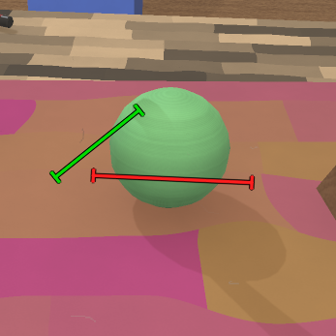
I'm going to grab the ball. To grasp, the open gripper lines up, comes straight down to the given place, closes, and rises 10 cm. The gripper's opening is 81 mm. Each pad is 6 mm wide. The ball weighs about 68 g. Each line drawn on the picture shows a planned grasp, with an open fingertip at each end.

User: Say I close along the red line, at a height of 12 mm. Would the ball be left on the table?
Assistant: No
